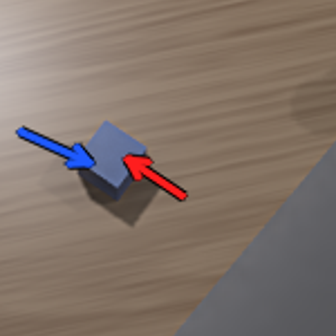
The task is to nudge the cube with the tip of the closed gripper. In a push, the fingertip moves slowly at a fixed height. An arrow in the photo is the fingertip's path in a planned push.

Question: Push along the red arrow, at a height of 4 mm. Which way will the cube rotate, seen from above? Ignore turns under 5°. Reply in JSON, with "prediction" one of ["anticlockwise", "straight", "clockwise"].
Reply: {"prediction": "anticlockwise"}

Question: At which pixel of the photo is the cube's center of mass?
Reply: (111, 161)
